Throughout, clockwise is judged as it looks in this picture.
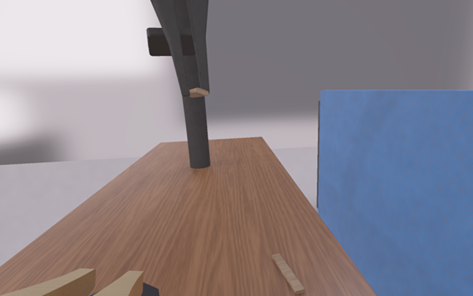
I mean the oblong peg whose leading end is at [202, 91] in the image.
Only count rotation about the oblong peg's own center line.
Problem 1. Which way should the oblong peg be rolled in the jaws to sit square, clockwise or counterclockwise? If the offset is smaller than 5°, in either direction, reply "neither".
counterclockwise
